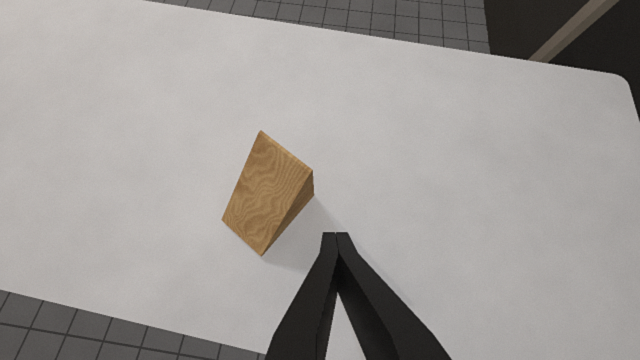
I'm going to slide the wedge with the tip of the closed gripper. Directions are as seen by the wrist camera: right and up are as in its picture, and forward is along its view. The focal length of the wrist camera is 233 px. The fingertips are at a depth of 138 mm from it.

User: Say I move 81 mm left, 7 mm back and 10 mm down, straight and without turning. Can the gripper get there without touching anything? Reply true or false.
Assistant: true

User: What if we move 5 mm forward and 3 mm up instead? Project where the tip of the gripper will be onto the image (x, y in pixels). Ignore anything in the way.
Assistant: (334, 242)
